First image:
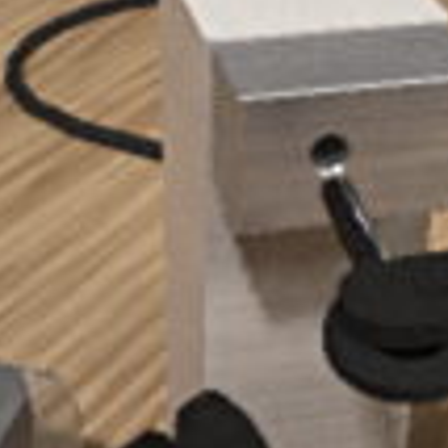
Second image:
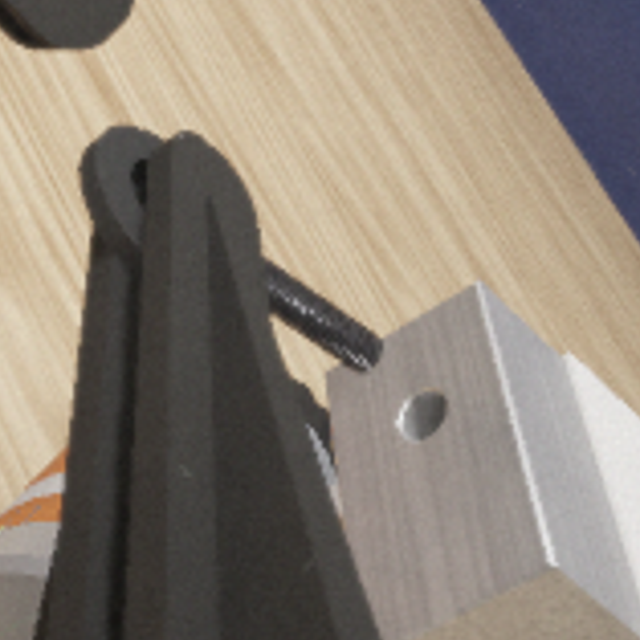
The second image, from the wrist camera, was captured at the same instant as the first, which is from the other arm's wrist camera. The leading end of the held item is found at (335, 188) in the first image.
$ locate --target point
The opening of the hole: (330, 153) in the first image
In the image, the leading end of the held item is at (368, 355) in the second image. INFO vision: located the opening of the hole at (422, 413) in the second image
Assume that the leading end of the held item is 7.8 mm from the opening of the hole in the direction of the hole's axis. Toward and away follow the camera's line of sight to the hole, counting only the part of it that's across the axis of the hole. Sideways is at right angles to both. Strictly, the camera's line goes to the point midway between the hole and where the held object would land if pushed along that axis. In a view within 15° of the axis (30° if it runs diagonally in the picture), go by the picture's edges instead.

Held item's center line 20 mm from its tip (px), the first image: (388, 302)
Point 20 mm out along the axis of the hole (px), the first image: (383, 243)
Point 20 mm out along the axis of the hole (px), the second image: (285, 296)
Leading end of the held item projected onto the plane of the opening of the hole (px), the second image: (419, 398)
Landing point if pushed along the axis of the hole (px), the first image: (316, 155)
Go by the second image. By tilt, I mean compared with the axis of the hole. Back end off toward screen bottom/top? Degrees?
Toward screen bottom, 5°
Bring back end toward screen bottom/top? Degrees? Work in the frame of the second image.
Toward screen top, 5°
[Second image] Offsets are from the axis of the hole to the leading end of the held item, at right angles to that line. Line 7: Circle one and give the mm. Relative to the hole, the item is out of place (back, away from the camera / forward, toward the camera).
Back, away from the camera, 2 mm
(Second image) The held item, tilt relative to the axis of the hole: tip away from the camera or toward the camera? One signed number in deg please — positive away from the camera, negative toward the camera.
-3
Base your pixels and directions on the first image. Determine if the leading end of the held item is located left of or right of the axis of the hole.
Left
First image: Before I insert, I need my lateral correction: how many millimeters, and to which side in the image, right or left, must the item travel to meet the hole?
2 mm, right
